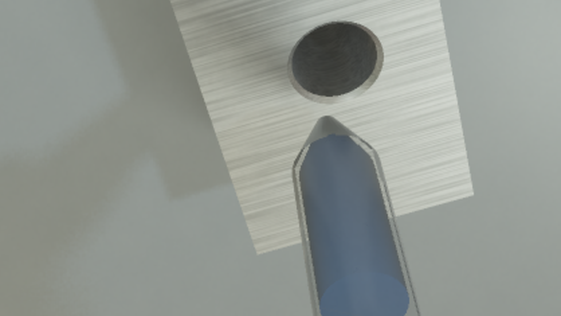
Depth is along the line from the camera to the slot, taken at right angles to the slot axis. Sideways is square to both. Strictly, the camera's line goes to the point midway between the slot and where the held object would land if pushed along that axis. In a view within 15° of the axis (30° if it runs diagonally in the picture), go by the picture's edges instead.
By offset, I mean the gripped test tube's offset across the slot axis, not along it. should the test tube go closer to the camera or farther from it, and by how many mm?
closer to the camera, 7 mm

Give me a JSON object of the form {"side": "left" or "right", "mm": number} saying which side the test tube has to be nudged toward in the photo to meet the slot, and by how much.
{"side": "right", "mm": 5}

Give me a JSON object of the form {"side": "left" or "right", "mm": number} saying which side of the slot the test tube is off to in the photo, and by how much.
{"side": "left", "mm": 5}

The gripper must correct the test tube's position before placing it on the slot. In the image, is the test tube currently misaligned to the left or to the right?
To the left

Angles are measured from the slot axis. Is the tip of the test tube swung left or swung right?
It's swung right.

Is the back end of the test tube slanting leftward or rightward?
It slants leftward.

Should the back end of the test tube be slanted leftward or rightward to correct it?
It should be slanted rightward.
